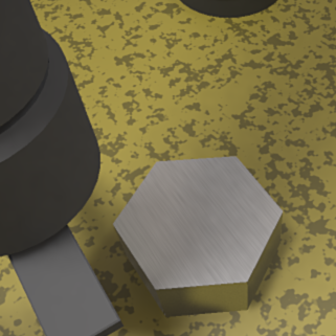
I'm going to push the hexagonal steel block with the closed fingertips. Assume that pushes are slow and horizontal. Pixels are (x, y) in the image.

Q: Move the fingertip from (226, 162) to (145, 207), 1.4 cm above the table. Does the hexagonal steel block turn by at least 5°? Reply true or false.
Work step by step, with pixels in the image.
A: In the image, it goes mostly left.
The center of mass is at (201, 235).
The push's line passes above the center of mass.
Pushing left, above the center of mass, turns it counterclockwise.
Answer: true
